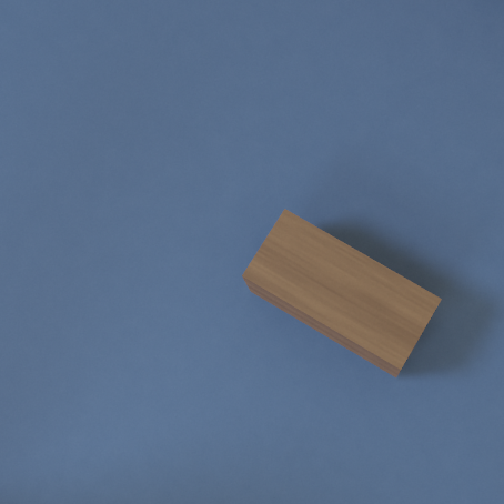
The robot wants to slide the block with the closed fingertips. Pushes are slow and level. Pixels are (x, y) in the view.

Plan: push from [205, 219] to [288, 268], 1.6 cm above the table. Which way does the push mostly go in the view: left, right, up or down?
right

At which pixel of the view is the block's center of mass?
[341, 295]

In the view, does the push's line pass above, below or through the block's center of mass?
Through it

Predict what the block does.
It slides along with almost no turn.
